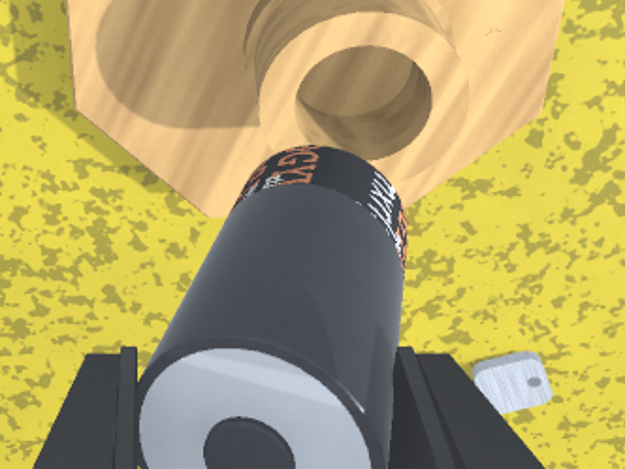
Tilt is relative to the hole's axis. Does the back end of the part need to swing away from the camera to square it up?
Yes

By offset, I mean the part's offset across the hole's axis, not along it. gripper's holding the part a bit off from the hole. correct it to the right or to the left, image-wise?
to the right

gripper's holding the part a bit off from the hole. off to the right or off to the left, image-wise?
to the left

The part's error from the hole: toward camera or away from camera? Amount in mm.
Toward camera, 4.0 mm.

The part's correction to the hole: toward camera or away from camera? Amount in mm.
Away from camera, 4.0 mm.

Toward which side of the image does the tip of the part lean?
Right

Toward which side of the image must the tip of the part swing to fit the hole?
Left

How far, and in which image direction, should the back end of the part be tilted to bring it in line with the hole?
11° to the right
